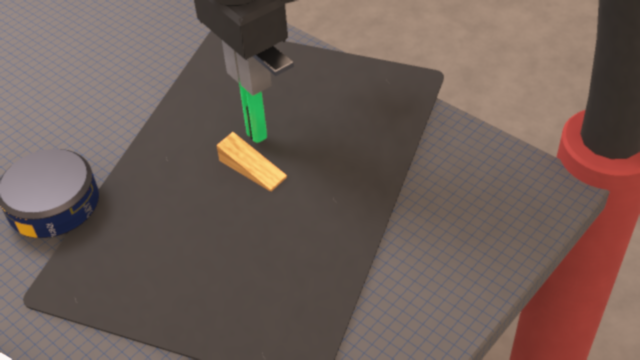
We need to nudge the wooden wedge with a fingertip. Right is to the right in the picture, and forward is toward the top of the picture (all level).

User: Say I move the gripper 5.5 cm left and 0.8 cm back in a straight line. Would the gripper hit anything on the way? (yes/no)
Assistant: yes
